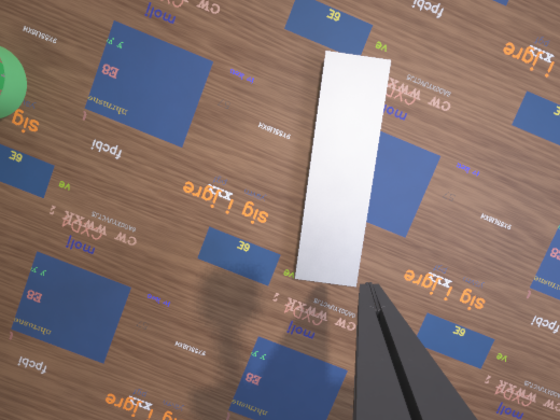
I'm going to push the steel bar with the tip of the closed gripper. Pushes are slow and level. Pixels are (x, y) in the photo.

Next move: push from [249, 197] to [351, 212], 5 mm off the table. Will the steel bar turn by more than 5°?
Yes.
